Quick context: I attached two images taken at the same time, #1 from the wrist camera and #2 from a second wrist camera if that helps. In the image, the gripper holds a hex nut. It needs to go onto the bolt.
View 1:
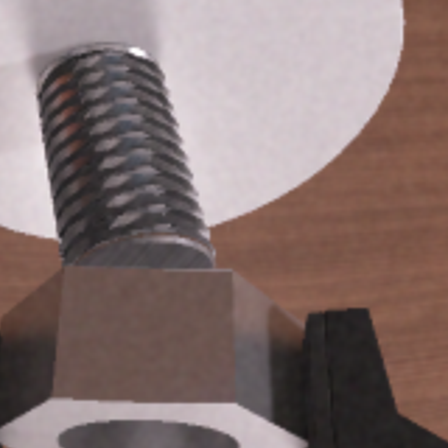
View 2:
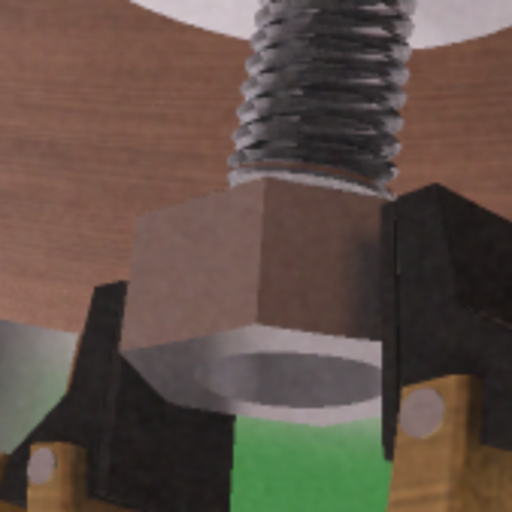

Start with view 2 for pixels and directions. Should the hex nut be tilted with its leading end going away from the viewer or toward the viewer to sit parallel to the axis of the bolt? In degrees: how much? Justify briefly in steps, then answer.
If it were straight, the hex nut would be seen about 78° from end-on
It's seen about 65° from end-on
Its rear end leans 78 - 65 = 13° toward the viewer, so its leading end points away from the viewer
Answer: toward, 13°

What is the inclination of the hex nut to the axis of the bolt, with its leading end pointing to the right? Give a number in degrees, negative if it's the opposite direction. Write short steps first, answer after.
Leading end at [299, 246]
10 mm back along its center line: [296, 325]
If it were straight, that would be at [286, 328]
The difference has a component of 9.2 px to the right
At about 9.36 px/mm, that's 9.2 / 9.36 = 1.0 mm
Its rear end leans asin(1.0 / 10) = 6° that way, so its leading end points to the left
Answer: -6
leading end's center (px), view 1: [152, 323]
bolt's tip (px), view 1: [142, 281]
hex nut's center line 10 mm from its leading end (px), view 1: [150, 394]
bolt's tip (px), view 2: [308, 195]
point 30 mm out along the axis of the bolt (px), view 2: [270, 441]
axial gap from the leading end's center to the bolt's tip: 6.5 mm
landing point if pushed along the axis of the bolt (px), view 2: [307, 195]
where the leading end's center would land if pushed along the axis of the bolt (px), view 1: [142, 282]

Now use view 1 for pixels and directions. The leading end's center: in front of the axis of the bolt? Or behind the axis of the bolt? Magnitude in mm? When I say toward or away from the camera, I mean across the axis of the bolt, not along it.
behind, 0.3 mm
